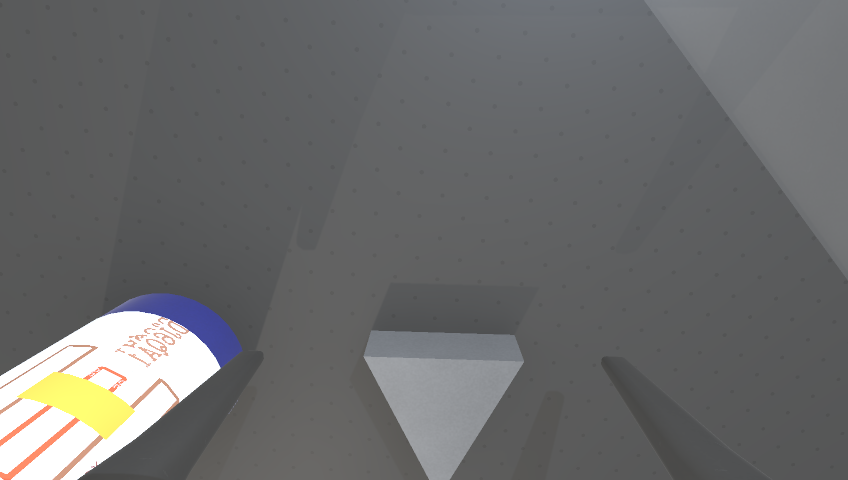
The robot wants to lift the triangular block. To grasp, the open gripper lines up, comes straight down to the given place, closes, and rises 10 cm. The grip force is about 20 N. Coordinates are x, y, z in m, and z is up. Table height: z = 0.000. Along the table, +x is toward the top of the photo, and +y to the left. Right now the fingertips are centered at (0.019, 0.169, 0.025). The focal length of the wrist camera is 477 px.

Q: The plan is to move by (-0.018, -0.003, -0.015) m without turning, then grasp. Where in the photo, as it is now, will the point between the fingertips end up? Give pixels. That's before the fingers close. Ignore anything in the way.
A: (441, 388)

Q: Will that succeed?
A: Yes

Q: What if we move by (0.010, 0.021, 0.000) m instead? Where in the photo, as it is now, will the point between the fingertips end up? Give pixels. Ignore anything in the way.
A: (349, 325)

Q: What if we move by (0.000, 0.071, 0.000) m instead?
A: (167, 356)
